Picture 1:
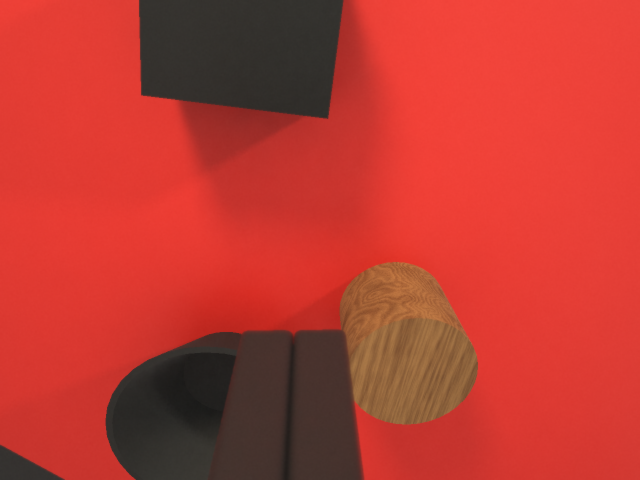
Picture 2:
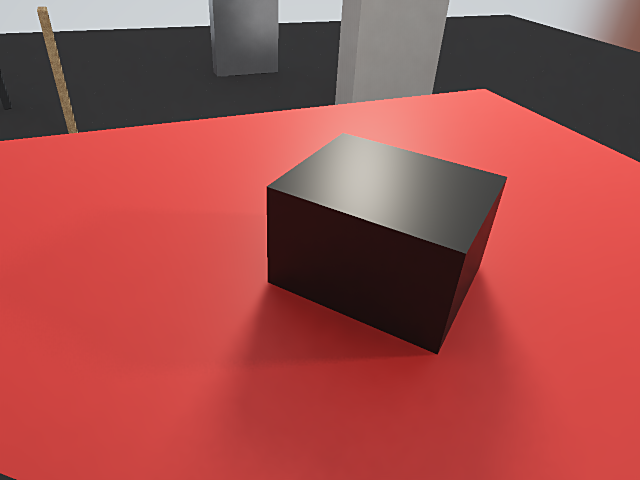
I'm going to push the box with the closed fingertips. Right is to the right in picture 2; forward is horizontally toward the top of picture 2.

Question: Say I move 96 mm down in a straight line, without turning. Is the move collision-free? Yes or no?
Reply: Yes
